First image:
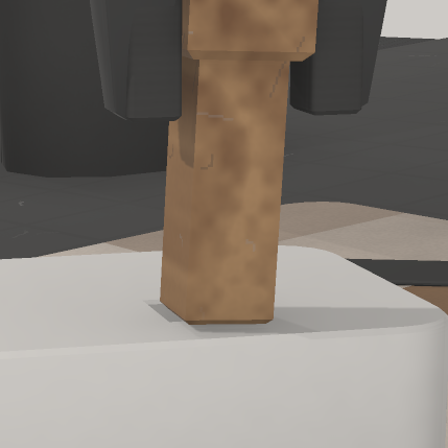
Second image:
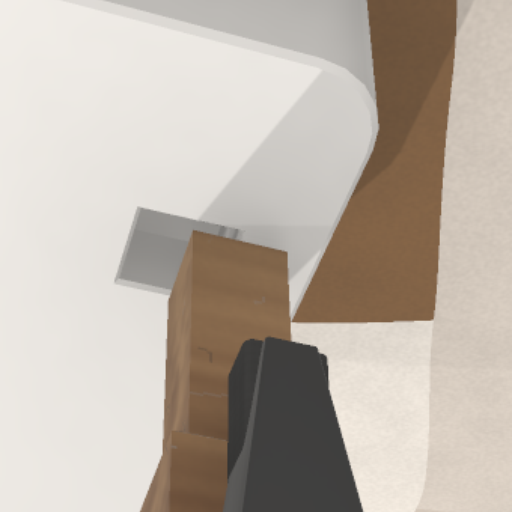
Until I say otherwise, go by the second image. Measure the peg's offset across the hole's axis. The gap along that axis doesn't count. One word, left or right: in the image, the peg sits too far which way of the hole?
right
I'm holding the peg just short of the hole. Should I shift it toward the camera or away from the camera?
I should shift it toward the camera.
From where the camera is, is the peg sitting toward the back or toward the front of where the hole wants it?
back
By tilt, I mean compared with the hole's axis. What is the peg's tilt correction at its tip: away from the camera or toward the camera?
The tip needs 3° toward the camera.
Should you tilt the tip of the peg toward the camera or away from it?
toward
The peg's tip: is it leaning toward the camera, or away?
away
